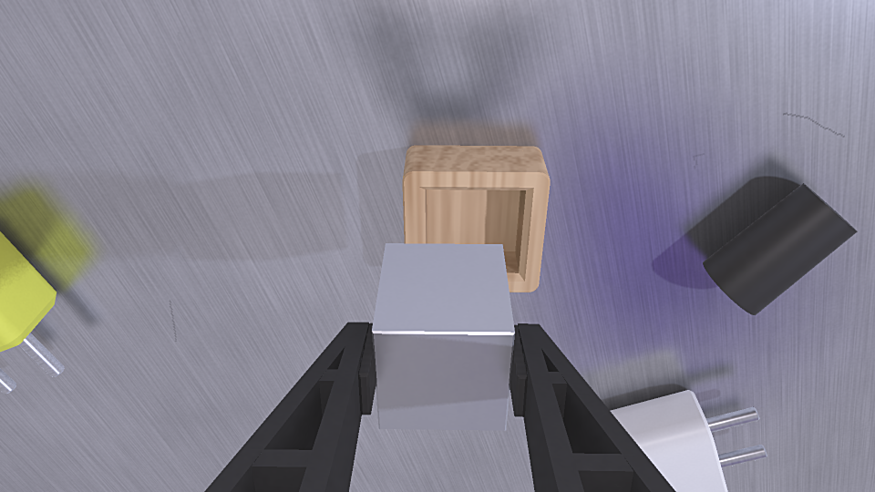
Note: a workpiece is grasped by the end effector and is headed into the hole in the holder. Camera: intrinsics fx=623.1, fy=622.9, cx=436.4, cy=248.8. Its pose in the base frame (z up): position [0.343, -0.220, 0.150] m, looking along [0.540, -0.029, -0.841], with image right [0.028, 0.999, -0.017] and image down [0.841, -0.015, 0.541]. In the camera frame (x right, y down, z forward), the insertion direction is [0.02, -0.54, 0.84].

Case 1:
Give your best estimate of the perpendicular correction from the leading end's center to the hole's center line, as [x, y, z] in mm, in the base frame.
[5.3, 7.3, 0.0]
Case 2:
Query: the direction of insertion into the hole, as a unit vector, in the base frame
[0.00, 0.00, -1.00]
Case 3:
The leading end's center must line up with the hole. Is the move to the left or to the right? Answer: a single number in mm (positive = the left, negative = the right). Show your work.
Leading end at (443, 290), hole at (474, 236)
Gap along the axis ≈ 29.7 mm
Pushed straight in, it lands at (444, 218)
Its miss has a component of 29.1 px to the left
Scale that way ≈ 4.01 px/mm
Offset = 29.1 / 4.01 = 7.3 mm
Final answer: -7.3
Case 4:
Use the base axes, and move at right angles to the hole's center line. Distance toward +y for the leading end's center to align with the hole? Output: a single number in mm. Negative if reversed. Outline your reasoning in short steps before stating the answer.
Move to the right ≈ 7.2 mm, along [-0.01, 1.00, 0.00]
Move further from the camera ≈ 5.4 mm, along [1.00, 0.01, 0.00]
y: 7.2 × 1.0 + 5.4 × 0.01 = 7.3 mm
Final answer: 7.3
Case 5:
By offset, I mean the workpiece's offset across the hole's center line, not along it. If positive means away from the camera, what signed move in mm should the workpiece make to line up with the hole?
+5.4 mm
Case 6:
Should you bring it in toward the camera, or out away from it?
Out away from it
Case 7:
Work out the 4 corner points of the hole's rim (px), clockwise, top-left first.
(424, 192), (526, 193), (519, 276), (425, 275)
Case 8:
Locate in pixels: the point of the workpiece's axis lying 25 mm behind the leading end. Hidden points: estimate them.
(442, 375)
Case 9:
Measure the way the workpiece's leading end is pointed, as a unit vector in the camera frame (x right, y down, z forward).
[0.01, -0.54, 0.84]
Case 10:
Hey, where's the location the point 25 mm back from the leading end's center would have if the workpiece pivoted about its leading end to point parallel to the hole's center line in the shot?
(442, 375)
